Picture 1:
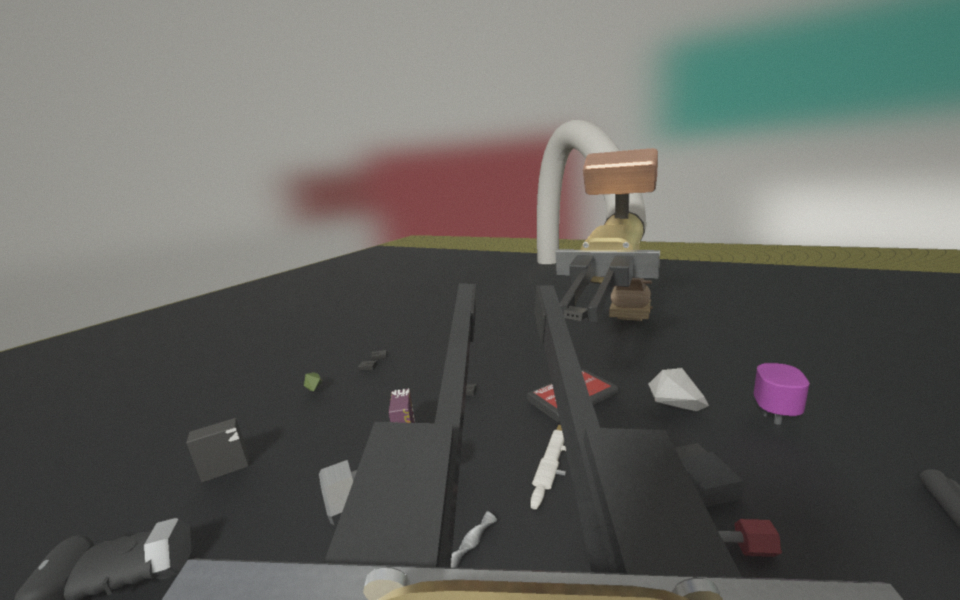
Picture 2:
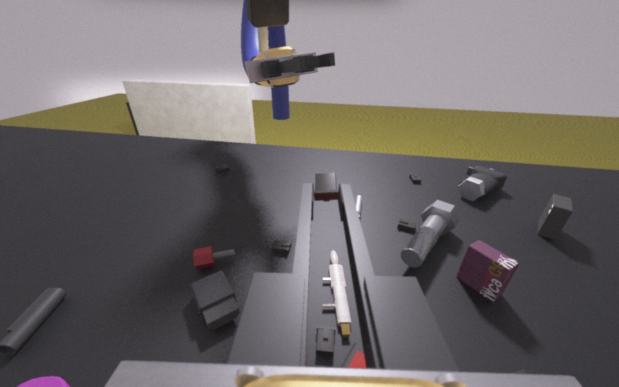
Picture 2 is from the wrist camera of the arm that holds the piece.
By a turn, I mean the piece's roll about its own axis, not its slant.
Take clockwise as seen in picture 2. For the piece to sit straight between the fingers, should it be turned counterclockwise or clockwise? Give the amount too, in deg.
6 degrees clockwise
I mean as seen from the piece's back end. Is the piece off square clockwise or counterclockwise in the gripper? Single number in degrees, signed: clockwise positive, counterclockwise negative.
-6
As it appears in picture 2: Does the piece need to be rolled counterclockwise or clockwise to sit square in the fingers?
clockwise
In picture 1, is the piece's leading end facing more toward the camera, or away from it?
toward
